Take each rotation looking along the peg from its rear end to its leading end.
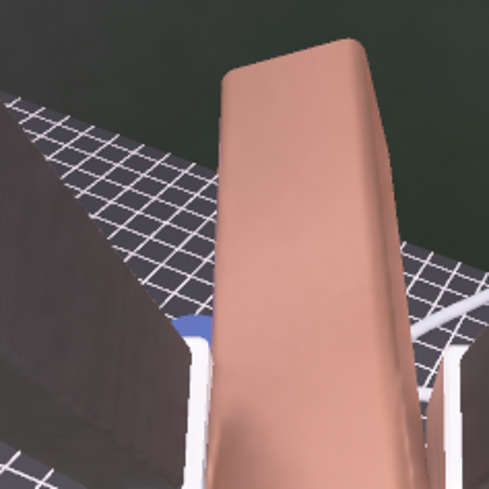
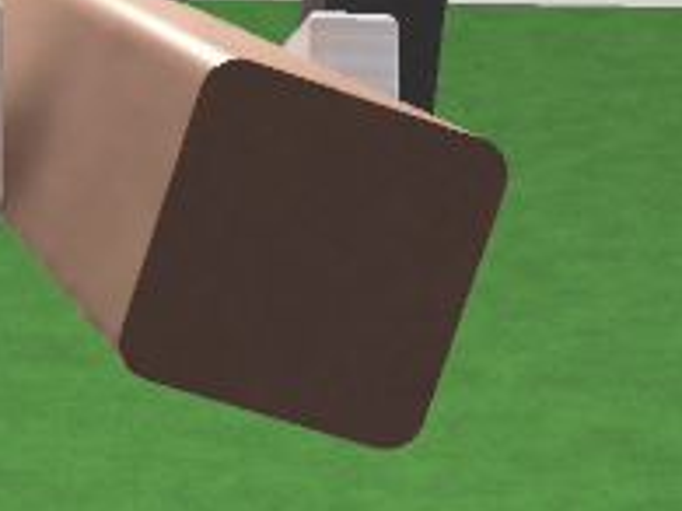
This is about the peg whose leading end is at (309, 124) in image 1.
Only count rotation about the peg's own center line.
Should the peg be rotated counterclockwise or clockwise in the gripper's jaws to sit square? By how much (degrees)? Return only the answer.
clockwise, 16°

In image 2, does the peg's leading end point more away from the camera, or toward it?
toward

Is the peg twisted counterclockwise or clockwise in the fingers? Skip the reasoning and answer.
counterclockwise
